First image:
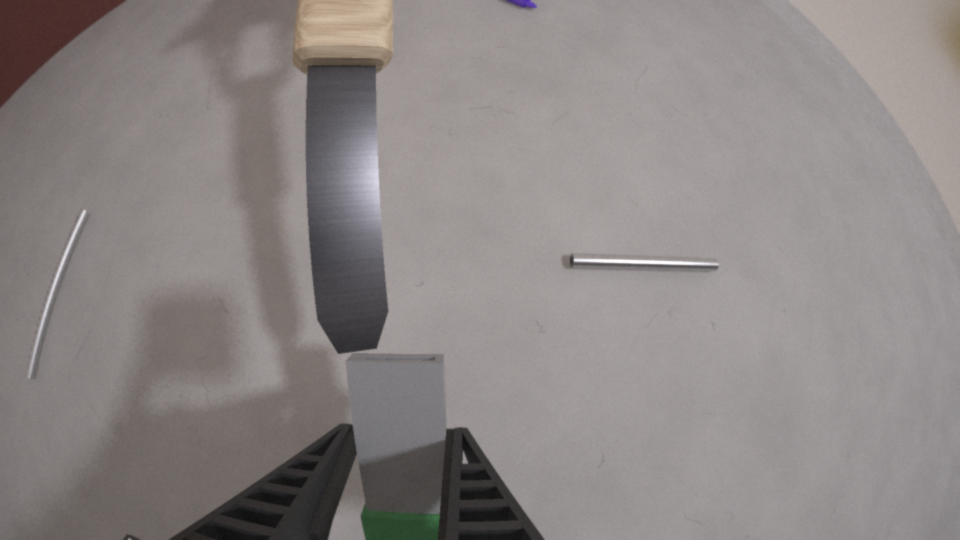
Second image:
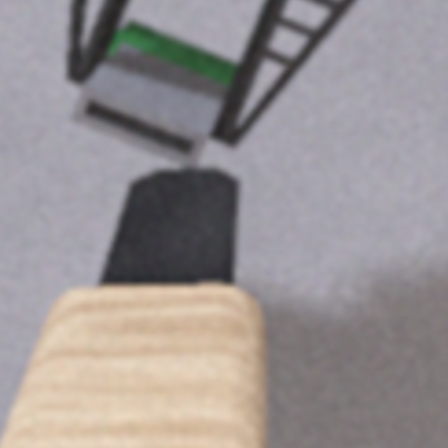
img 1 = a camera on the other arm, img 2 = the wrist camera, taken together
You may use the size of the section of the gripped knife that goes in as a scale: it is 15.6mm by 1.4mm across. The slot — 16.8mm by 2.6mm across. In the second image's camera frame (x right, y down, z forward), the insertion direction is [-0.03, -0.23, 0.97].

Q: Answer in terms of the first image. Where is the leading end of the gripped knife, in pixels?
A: (357, 351)

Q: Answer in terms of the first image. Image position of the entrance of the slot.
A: (395, 357)

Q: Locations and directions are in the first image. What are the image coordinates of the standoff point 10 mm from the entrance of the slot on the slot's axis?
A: (392, 310)

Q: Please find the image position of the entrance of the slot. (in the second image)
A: (138, 128)

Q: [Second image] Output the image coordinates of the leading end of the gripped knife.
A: (188, 170)

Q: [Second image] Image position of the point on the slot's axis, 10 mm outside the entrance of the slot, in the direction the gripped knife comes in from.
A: (129, 143)

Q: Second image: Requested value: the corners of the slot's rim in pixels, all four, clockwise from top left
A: (89, 98), (195, 141), (188, 157), (83, 114)

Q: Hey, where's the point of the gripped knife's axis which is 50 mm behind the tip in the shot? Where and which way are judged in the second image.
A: (165, 290)

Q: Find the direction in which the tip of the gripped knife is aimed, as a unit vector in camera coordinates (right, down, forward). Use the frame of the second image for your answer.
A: [-0.08, -0.26, 0.96]

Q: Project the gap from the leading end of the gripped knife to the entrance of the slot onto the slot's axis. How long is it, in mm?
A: 0.4 mm

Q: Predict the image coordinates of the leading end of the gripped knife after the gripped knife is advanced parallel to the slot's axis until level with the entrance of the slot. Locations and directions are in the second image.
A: (188, 169)

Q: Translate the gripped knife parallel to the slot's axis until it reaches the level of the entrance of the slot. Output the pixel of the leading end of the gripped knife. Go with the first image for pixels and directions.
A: (357, 352)

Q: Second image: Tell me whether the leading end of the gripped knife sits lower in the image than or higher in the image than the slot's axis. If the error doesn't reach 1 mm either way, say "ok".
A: Lower

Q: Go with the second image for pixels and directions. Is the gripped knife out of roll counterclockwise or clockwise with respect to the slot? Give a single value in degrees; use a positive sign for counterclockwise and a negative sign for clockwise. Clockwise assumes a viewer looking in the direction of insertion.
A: 23

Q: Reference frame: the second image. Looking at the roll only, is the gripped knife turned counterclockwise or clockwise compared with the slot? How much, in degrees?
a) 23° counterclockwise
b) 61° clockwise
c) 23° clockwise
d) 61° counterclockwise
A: a

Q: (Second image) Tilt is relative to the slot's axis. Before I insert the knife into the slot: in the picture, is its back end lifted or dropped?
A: Dropped

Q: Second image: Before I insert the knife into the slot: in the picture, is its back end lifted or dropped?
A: Dropped

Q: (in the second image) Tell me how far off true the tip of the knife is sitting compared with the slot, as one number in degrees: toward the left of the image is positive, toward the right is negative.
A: 3°

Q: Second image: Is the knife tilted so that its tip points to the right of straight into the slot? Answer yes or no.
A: no

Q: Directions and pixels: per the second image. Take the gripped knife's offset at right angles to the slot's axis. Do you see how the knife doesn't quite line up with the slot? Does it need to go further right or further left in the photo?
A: It needs to go further left.

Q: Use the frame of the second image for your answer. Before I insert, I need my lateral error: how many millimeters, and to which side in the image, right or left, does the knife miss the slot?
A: 7.1 mm, right

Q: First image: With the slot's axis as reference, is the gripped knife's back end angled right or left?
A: Left
